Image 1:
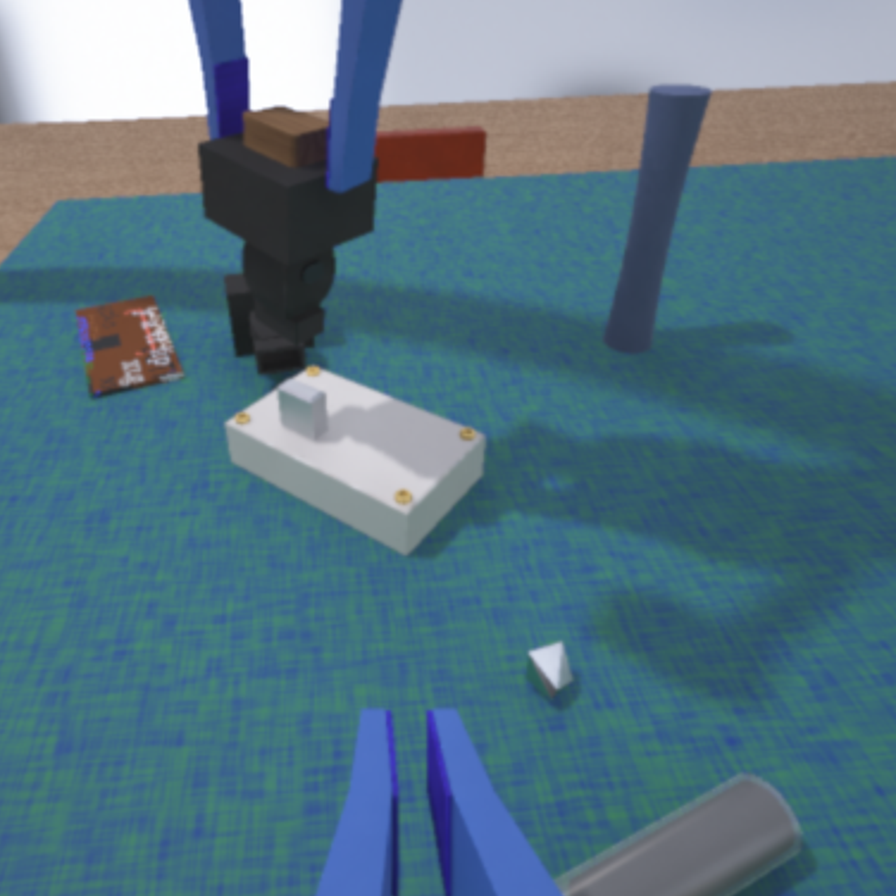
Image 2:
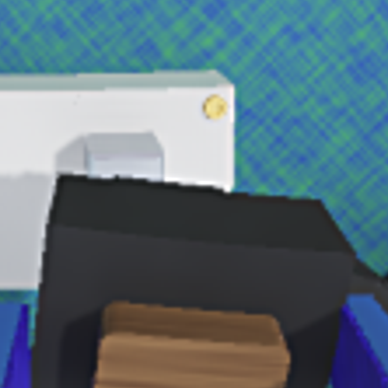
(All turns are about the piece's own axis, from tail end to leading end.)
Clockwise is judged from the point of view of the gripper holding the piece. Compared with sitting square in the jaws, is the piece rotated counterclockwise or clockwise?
clockwise
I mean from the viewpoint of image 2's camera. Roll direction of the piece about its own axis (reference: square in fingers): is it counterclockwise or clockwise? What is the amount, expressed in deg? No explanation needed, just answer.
7° clockwise
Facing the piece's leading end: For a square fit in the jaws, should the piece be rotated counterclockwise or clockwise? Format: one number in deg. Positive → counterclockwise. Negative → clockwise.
-7
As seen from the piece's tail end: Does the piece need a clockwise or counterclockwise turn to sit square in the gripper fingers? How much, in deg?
7° counterclockwise
